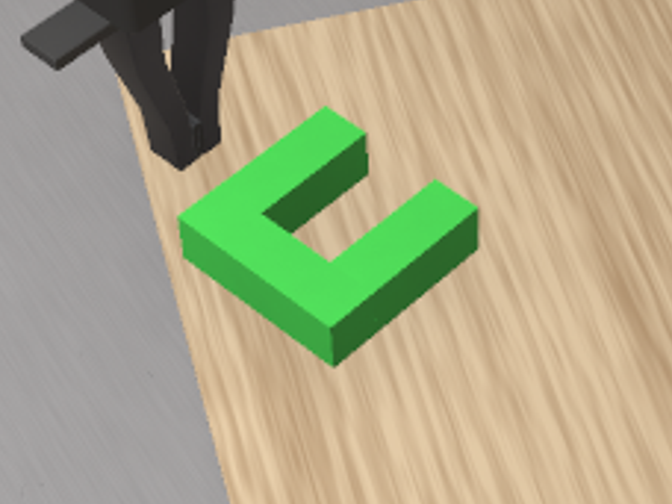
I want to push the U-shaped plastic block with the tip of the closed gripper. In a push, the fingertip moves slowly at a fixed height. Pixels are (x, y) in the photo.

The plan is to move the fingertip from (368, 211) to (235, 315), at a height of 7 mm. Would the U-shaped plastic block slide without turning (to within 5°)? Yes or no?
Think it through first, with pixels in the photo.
In the photo, it goes mostly left.
The center of mass is at (319, 240). Projected to the push's height, it's at (320, 248).
The push's line passes through the center of mass.
Pushing left, through the center of mass, slides it with almost no turn.
Answer: Yes
